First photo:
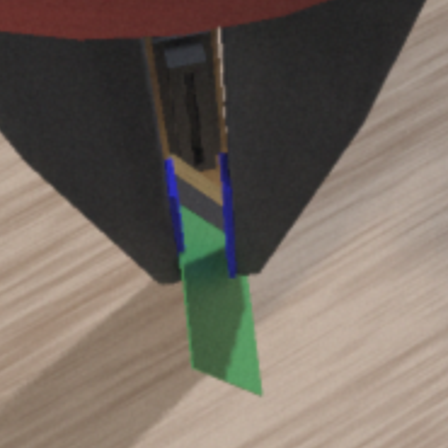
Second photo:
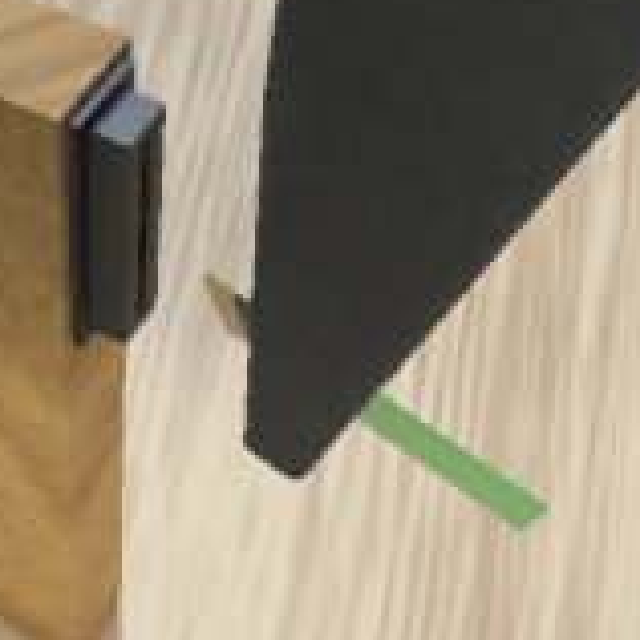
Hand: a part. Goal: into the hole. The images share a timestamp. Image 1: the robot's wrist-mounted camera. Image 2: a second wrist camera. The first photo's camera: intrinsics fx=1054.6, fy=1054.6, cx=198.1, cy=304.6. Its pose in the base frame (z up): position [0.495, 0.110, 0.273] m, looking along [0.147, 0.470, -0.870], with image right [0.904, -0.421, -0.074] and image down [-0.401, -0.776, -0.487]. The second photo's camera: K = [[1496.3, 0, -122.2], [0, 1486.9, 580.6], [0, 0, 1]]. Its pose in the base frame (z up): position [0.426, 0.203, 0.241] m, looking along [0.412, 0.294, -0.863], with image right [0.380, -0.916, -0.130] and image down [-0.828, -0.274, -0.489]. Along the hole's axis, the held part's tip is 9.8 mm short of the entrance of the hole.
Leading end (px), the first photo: (205, 179)
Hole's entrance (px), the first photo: (194, 122)
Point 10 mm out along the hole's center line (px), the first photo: (203, 161)
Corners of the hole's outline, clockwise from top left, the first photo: (183, 75), (193, 73), (203, 163), (195, 165)
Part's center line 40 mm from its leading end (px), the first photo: (227, 372)
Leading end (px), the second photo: (216, 302)
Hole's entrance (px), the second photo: (144, 233)
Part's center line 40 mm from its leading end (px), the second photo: (517, 510)
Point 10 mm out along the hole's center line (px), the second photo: (222, 267)
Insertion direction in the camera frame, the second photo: [-0.79, -0.47, 0.39]
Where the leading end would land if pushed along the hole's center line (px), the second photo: (143, 269)
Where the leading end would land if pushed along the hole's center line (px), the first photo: (196, 141)
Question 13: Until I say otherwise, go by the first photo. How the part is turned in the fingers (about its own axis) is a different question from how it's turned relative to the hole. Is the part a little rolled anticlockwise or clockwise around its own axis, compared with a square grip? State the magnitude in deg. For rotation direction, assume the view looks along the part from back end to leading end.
Anticlockwise, 27.2°
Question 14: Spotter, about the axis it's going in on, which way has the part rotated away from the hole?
Counterclockwise
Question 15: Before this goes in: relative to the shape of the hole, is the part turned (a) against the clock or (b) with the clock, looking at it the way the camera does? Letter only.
a
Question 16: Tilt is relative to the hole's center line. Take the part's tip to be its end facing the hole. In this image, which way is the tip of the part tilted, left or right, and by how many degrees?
Right, 6.1 degrees
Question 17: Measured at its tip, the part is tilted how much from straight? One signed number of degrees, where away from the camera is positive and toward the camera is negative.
-8.8°
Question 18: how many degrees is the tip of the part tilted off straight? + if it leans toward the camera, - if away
+8.8°
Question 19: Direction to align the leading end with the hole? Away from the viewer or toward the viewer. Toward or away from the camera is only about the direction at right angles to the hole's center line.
Toward
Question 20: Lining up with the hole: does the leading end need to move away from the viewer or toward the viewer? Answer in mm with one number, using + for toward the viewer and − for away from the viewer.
6.2
